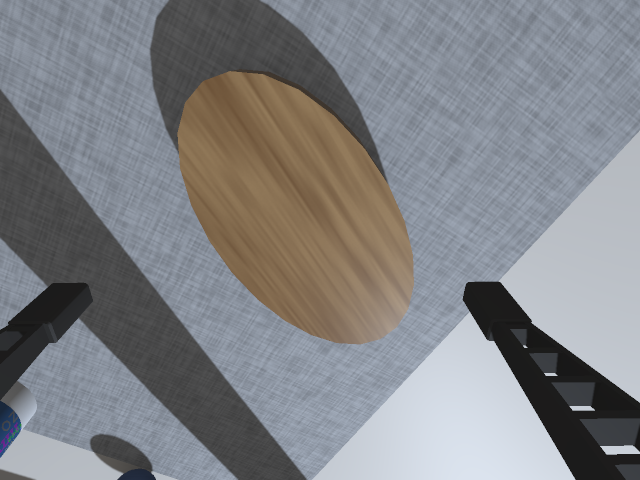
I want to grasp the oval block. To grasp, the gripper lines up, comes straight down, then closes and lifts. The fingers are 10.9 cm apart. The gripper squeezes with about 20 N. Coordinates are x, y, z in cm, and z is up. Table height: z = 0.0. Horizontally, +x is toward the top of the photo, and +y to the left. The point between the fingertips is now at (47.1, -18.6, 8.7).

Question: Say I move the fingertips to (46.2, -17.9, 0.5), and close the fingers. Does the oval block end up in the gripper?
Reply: No

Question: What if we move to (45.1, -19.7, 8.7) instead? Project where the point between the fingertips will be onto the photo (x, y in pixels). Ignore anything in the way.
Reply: (317, 344)

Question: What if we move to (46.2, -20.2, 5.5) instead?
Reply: (330, 265)

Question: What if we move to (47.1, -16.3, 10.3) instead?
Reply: (185, 327)

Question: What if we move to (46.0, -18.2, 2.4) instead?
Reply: (282, 234)

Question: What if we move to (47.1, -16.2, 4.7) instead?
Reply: (225, 234)

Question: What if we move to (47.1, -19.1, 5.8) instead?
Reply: (301, 246)

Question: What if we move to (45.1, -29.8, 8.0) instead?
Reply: (616, 328)

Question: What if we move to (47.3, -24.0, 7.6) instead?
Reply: (450, 266)
